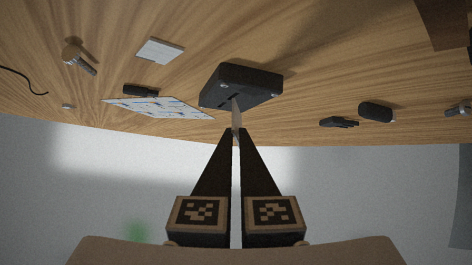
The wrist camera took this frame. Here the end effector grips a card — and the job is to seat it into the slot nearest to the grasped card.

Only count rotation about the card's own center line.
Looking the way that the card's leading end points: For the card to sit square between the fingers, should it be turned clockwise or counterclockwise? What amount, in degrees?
Clockwise, 14 degrees
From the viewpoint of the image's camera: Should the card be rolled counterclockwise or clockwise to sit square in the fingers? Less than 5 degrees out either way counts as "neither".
Clockwise
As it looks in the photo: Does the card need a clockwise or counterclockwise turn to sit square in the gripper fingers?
Clockwise
